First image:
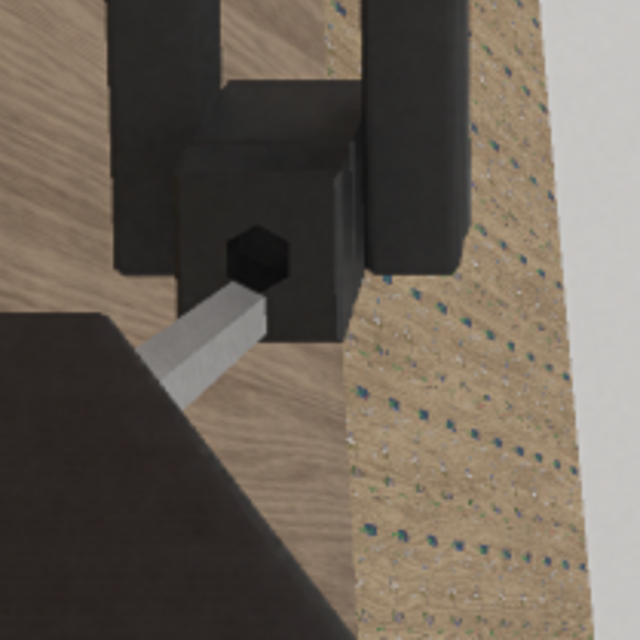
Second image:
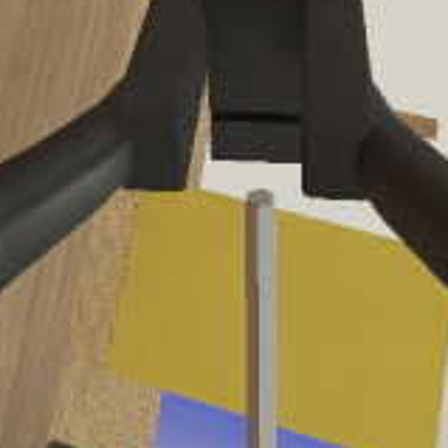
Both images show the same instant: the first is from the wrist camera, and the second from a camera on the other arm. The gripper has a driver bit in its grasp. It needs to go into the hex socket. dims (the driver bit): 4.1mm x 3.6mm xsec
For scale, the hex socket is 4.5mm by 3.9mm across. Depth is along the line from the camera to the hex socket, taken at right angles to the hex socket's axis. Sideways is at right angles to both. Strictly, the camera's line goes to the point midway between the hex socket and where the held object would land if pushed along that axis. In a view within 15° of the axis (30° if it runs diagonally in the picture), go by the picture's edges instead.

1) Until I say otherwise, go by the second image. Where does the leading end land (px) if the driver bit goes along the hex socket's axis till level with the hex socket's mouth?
(259, 130)

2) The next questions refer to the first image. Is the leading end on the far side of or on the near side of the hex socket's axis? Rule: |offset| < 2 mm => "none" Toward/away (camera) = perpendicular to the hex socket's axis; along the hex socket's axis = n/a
none

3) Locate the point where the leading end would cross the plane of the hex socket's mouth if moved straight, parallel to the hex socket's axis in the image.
(260, 260)

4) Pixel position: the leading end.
(235, 317)

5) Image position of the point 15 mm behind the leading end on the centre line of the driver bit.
(195, 349)

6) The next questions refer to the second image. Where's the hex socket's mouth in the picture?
(258, 130)

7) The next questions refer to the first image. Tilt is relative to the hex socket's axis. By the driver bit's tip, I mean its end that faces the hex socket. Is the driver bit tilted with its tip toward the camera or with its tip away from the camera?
It's tilted 13° with its tip away from the camera.

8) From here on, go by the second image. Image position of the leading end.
(260, 196)

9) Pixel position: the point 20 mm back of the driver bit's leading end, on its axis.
(261, 347)

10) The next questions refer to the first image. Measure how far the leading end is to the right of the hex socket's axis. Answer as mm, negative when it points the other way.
0.2

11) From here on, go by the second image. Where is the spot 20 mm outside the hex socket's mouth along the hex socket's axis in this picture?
(259, 257)

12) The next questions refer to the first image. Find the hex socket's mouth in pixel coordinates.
(257, 259)

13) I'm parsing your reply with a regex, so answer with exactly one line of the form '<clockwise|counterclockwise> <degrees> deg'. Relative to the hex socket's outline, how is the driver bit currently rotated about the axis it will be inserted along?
counterclockwise 5 deg

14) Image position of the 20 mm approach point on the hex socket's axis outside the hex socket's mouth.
(205, 378)
